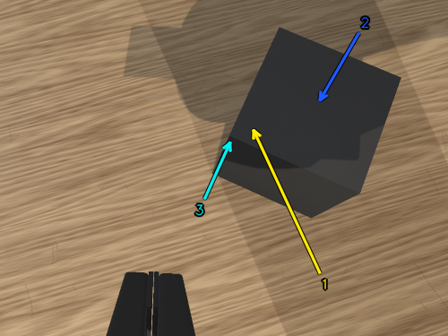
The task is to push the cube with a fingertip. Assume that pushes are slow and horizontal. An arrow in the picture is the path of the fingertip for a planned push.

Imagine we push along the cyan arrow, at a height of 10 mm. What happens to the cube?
It slides, and turns clockwise by about 20° (seen from above).
